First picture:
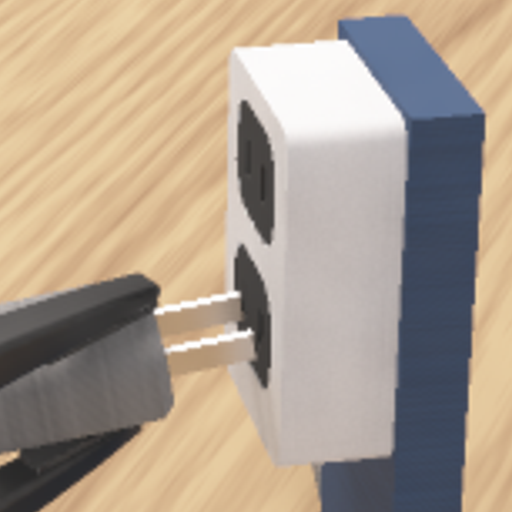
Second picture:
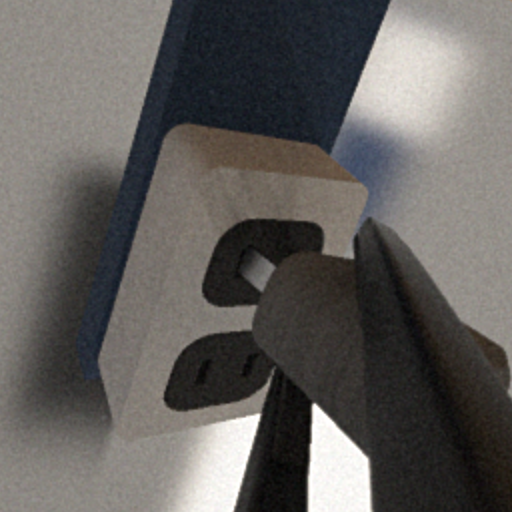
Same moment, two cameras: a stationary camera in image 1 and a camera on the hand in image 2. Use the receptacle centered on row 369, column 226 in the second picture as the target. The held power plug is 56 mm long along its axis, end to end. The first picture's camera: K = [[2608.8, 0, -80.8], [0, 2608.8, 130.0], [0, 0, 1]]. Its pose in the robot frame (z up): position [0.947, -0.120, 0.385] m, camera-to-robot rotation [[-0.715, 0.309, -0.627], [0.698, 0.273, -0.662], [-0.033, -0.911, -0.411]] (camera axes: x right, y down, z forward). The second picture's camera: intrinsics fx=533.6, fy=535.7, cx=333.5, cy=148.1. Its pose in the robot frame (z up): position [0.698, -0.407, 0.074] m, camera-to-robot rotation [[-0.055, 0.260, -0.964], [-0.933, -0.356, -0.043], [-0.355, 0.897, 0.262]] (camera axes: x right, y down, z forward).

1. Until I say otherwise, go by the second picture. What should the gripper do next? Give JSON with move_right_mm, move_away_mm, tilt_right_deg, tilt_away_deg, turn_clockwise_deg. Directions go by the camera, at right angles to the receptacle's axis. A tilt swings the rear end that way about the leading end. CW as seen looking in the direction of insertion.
{"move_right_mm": -20.9, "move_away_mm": 25.5, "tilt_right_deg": -9, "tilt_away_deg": 5, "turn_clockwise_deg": -9}

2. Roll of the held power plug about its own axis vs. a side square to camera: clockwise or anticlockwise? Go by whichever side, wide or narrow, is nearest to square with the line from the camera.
Anticlockwise
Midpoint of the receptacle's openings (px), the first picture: [255, 172]
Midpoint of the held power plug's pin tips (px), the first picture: [248, 324]
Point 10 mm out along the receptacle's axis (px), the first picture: [204, 176]
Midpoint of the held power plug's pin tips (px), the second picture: [266, 260]
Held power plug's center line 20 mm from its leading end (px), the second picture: [318, 301]
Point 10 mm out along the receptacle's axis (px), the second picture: [242, 400]
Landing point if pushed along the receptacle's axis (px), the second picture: [265, 258]
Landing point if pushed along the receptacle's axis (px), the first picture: [253, 324]

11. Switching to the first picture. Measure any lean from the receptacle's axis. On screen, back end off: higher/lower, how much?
Lower, 7.2°

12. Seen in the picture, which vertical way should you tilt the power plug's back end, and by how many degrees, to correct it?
Up, 7.2°

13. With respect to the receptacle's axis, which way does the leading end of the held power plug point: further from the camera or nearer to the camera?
Nearer

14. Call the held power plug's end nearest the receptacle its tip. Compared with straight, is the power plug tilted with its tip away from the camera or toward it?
It's tilted with its tip toward the camera.
